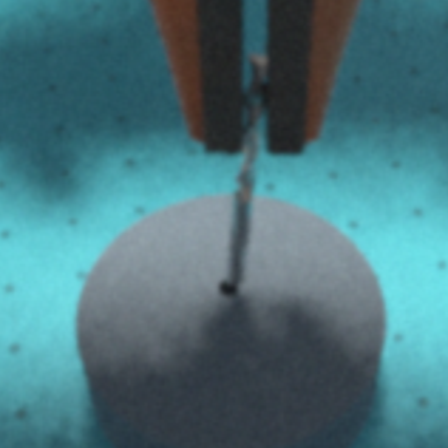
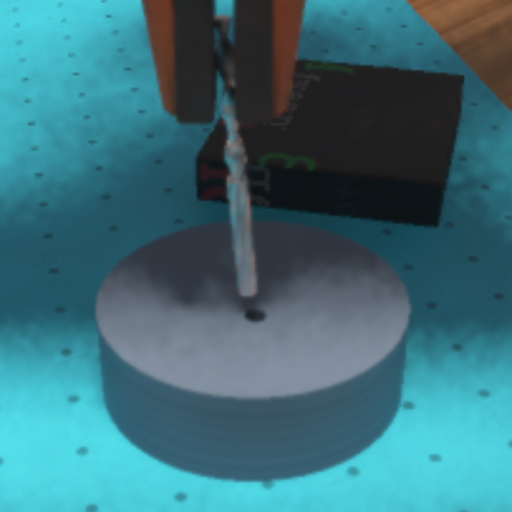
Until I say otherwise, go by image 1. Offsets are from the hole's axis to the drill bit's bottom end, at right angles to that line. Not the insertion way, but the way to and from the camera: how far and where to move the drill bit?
1.2 mm farther from the camera

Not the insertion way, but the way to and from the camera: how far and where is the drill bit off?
1.2 mm too close to the camera

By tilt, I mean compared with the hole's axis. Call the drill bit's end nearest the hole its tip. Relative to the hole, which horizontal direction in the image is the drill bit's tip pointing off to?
Left

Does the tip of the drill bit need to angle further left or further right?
Further right

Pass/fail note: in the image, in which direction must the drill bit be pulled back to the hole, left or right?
Left

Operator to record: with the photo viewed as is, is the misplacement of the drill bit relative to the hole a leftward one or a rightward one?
Rightward

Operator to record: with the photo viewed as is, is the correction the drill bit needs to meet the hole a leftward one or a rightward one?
Leftward
